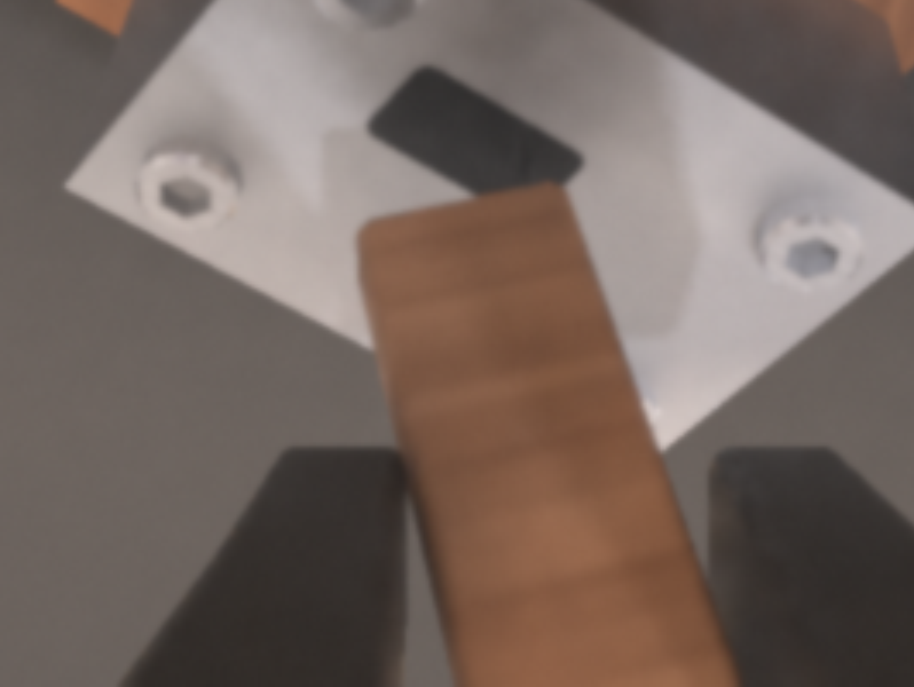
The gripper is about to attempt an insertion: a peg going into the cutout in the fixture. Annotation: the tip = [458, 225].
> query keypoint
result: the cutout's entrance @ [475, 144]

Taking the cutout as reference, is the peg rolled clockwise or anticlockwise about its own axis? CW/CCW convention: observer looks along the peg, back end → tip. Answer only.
Anticlockwise

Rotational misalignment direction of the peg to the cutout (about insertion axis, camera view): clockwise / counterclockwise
counterclockwise

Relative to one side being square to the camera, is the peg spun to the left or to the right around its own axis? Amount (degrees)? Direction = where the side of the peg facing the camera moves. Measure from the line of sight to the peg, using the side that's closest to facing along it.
Right, 10.2 deg

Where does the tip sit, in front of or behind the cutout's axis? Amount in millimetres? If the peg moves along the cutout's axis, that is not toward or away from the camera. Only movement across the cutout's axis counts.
Behind, 0.3 mm

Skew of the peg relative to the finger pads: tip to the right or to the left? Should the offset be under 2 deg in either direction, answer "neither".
Left

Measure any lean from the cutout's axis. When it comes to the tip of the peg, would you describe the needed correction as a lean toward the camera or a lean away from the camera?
Away

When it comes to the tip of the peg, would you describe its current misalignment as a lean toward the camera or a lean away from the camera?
Toward

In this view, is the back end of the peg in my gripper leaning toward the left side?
No
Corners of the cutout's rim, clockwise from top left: [424, 59], [592, 159], [524, 224], [358, 129]
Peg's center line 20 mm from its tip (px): [566, 590]
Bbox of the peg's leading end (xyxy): [367, 182, 549, 267]
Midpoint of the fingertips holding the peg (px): [557, 530]
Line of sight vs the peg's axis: 57.9 deg
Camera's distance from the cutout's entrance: 9.6 cm
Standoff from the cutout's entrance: 6.2 mm
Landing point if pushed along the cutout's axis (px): [464, 147]
